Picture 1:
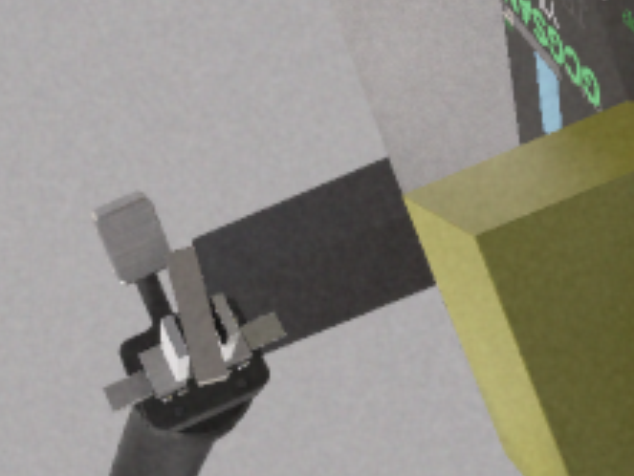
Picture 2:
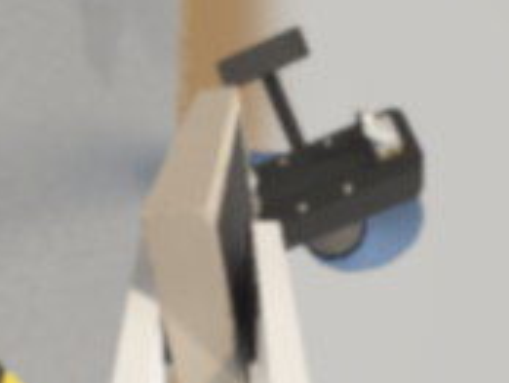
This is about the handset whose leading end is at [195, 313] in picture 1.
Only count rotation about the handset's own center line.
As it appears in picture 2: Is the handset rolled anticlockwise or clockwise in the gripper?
Anticlockwise
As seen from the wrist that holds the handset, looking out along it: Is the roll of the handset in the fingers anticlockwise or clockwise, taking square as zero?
Anticlockwise
